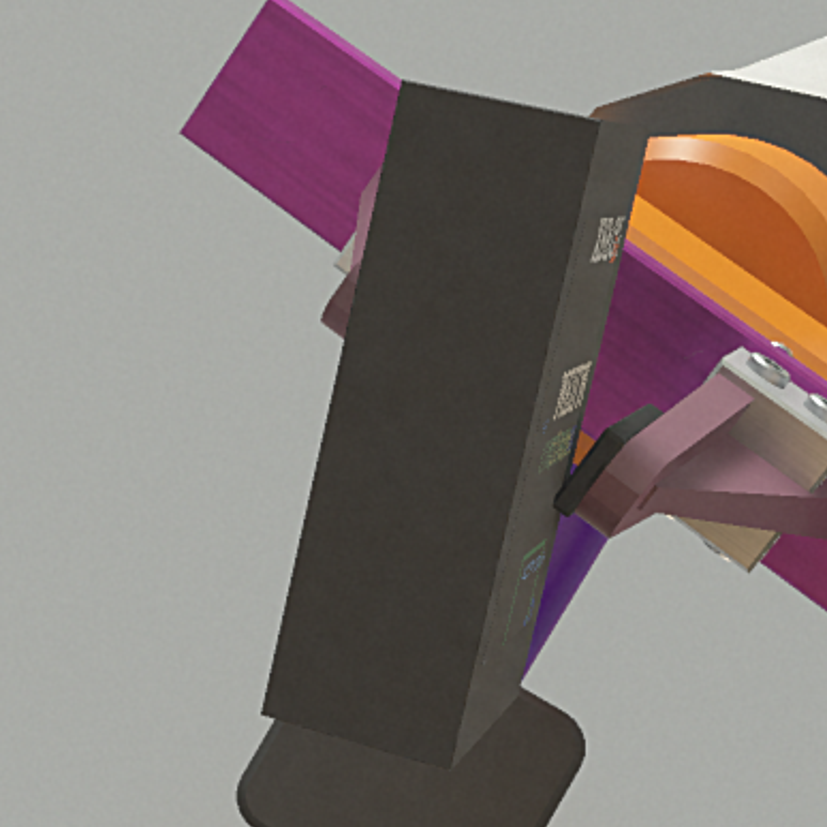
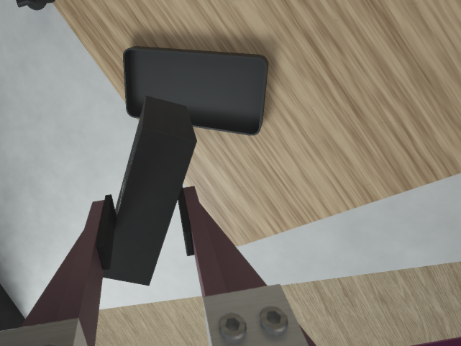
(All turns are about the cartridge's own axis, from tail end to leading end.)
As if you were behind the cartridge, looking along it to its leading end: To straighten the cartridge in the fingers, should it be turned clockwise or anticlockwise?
anticlockwise
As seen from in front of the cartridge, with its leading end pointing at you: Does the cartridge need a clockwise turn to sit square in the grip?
yes
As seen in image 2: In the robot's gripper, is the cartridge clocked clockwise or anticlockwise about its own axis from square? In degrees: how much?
23.2 degrees clockwise
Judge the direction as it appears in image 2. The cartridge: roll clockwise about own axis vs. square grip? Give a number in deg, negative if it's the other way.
23.2
